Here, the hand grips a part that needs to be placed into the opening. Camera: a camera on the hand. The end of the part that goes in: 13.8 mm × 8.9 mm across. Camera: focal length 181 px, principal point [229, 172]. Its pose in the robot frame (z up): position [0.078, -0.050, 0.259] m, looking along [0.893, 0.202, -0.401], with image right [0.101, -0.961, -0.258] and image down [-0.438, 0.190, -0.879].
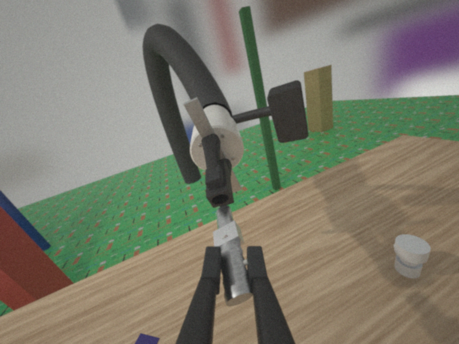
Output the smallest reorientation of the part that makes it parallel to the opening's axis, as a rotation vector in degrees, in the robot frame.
[2, -6, -5]
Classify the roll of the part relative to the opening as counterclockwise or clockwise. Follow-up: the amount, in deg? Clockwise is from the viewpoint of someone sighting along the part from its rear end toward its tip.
counterclockwise, 7 degrees
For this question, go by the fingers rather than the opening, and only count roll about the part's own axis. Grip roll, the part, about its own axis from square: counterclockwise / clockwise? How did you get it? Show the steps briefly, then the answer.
Across its tip, its midline runs from [216, 213] to [229, 206]
Square in the fingers, that would run from [215, 211] to [230, 209]
So it's rolled about 29° counterclockwise
Answer: counterclockwise
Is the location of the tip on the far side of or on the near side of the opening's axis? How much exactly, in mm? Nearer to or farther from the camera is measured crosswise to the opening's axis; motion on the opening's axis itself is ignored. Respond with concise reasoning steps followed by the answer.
Tip at [223, 210], opening at [220, 199]
Gap along the axis ≈ 7.7 mm
Pushed straight in, it lands at [222, 203]
Its miss has a component of 4.5 px to the far side
Scale that way ≈ 0.82 px/mm
Offset = 4.5 / 0.82 = 5.5 mm
Answer: far side, 5.5 mm
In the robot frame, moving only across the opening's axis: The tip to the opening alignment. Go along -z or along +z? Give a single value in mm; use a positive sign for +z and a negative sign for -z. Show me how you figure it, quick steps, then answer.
Move right ≈ -1.8 mm, along [0.18, -0.96, -0.21]
Move to the far side ≈ -5.5 mm, along [0.17, 0.24, -0.96]
z: -1.8 × -0.21 + -5.5 × -0.96 = 5.7 mm
Answer: 5.7
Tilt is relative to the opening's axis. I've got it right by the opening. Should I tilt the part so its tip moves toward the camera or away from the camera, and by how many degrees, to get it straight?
Tip toward the camera, 7°
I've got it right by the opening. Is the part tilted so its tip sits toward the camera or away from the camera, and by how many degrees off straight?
Tip away from the camera, 7°
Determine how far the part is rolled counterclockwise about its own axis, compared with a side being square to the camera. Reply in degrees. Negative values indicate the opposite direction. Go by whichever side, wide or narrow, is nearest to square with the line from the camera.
23
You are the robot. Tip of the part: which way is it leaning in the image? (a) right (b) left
b
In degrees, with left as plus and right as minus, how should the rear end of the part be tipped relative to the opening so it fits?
+4°
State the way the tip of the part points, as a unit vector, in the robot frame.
[0.97, 0.23, 0.10]
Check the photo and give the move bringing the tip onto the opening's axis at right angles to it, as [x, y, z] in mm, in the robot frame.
[-1.2, 0.4, 5.6]
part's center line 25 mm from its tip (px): [227, 232]
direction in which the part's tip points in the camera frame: [-0.15, -0.47, 0.87]
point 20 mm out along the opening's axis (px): [221, 217]
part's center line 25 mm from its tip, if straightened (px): [225, 235]
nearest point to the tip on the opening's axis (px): [220, 205]
